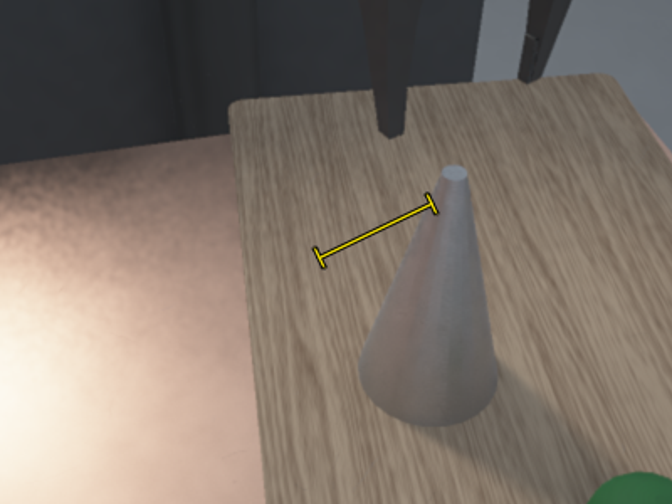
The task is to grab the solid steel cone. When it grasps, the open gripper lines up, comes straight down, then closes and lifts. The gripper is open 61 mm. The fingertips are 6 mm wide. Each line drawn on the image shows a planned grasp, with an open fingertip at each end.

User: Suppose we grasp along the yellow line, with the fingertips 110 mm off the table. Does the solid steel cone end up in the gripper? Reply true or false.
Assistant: false
